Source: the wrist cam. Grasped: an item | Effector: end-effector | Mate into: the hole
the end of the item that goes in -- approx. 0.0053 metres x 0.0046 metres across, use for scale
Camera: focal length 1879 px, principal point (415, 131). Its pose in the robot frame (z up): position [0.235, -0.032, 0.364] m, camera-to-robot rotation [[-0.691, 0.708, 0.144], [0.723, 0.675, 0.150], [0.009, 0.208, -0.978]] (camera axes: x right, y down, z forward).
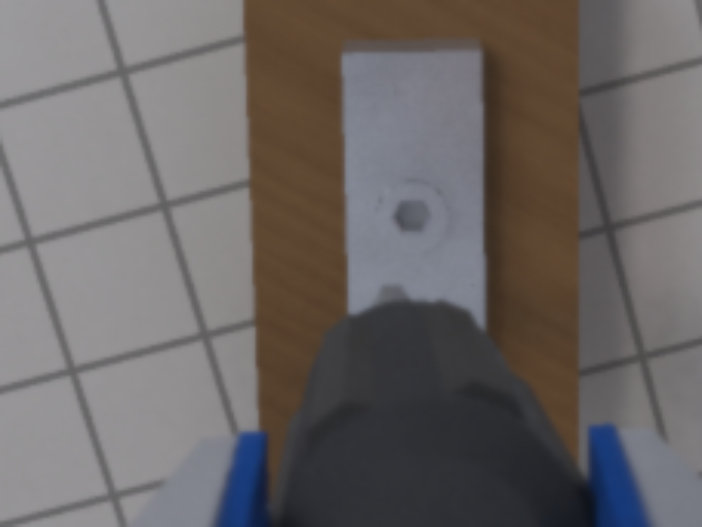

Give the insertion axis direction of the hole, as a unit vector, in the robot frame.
[0.00, 0.00, -1.00]

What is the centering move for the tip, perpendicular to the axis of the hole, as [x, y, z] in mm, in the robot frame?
[0.3, 4.7, 0.0]

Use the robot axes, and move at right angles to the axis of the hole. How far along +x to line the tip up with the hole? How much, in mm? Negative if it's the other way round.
0.3

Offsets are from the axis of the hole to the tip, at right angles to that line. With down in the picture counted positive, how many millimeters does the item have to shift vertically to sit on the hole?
3.5 mm

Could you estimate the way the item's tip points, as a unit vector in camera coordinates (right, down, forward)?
[-0.03, -0.02, 1.00]

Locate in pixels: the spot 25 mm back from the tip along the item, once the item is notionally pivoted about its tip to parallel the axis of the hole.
(391, 360)

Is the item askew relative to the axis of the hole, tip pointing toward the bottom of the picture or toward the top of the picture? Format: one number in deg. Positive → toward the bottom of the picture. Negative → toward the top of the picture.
11.0

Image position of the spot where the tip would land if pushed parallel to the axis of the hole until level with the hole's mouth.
(393, 197)

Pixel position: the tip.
(392, 301)

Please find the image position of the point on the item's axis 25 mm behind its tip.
(395, 323)

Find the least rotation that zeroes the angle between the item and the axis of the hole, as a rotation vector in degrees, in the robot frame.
[-7, 9, 0]

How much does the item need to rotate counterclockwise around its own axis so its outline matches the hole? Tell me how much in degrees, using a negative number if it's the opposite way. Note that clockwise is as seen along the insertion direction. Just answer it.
0.0

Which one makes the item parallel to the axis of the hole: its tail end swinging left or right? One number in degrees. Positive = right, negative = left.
-1.3

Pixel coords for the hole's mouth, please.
(412, 217)

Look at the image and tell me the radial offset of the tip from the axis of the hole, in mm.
4.7
